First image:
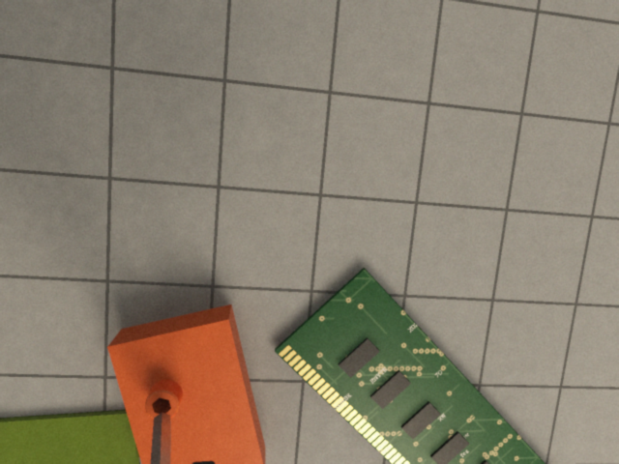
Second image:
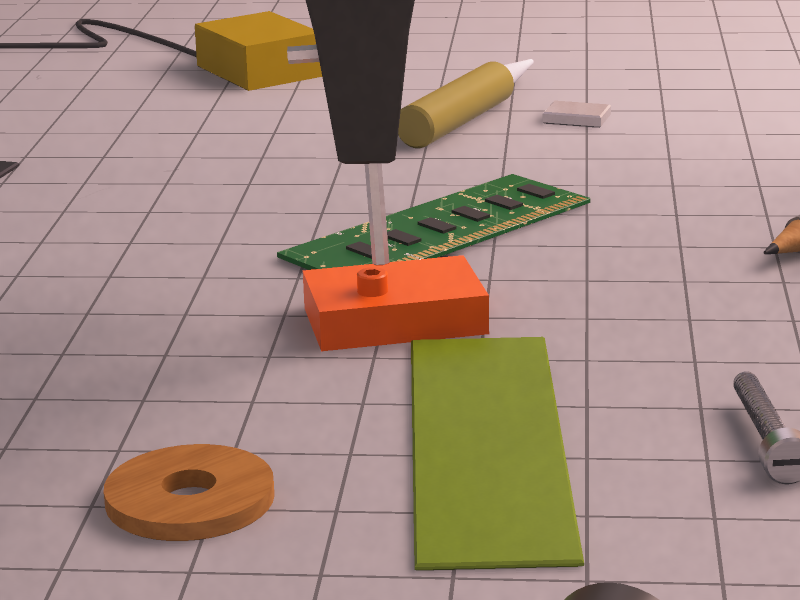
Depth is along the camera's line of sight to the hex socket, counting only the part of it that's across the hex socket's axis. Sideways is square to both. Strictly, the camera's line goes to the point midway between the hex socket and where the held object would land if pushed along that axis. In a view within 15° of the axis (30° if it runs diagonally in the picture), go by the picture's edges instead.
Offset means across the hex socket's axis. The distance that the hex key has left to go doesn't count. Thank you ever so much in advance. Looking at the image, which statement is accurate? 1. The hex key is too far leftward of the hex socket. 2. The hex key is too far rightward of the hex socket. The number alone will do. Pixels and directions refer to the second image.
2
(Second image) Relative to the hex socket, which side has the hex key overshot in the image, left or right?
Right
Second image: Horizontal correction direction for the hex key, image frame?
left
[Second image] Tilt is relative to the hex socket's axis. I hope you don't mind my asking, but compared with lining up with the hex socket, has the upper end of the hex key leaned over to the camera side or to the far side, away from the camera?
Far side
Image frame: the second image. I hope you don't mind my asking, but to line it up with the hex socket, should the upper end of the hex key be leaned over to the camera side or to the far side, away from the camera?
Camera side
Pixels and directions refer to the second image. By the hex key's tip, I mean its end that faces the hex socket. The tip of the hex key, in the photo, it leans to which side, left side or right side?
right
